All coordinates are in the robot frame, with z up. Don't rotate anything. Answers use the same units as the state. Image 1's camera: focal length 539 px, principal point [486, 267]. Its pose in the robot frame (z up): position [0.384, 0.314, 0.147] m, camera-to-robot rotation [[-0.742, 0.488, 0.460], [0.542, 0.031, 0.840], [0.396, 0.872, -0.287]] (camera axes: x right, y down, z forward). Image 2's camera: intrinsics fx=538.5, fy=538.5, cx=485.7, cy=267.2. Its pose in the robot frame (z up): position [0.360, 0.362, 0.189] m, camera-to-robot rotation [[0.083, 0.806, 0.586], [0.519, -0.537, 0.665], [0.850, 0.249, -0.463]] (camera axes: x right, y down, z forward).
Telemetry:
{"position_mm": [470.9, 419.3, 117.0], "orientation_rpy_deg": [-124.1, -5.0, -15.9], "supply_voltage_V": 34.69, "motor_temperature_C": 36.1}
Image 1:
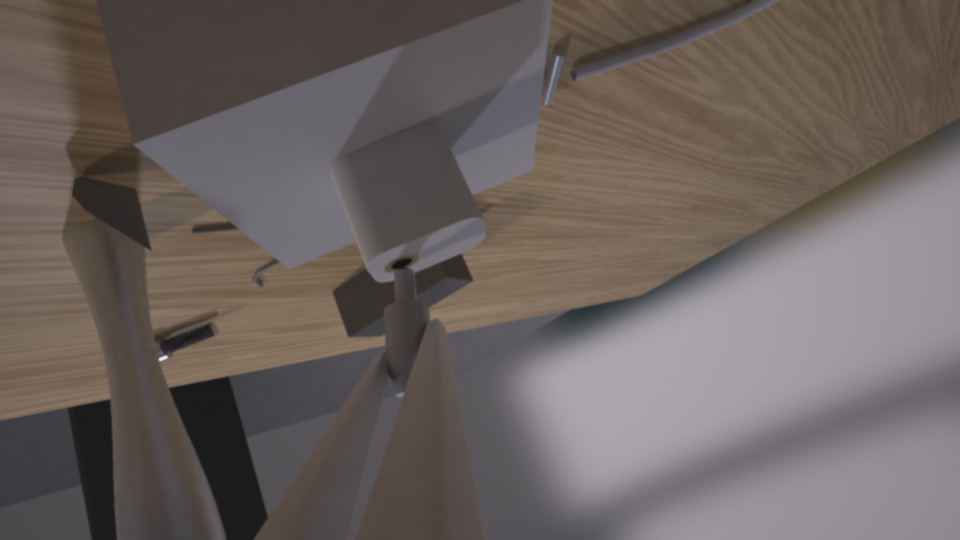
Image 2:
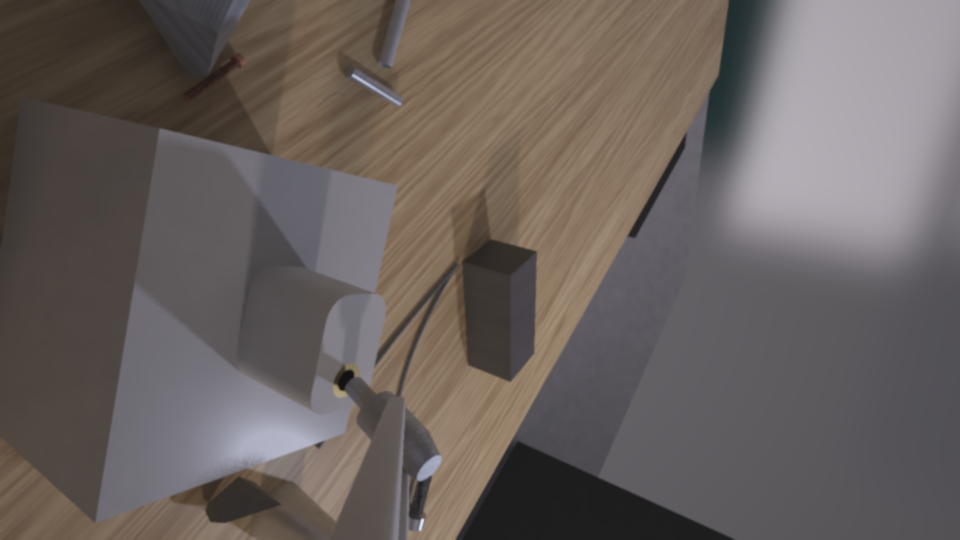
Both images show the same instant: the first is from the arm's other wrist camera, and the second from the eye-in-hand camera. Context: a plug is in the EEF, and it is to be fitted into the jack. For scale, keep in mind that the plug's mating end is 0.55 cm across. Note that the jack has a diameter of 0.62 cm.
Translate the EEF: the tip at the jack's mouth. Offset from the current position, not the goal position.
[-0.1, 0.1, -2.1]
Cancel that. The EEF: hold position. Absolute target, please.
[470.9, 419.3, 117.0]
